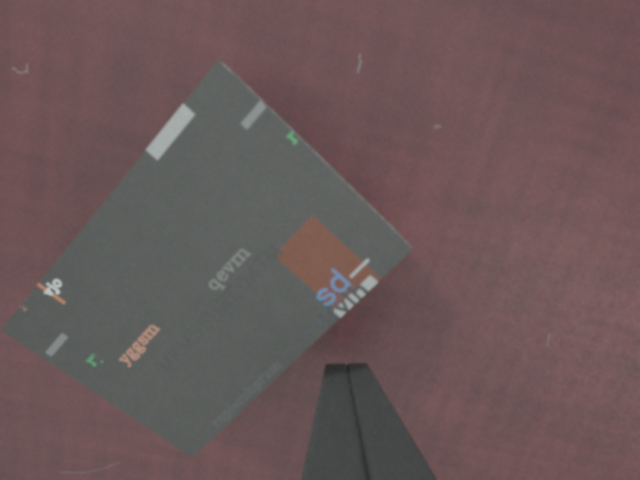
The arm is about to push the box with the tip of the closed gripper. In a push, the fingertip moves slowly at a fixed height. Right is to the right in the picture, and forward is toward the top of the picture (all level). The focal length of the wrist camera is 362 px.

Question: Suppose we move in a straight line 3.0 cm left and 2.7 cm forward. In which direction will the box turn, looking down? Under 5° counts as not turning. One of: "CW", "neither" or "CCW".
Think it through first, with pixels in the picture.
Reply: The push goes from [345, 372] to [236, 287].
In the picture, it goes mostly left.
The center of mass is at [214, 273]. Projected to the push's height, it's at [217, 269].
The push's line passes through the center of mass.
Pushing left, through the center of mass, slides it with almost no turn.
Answer: neither
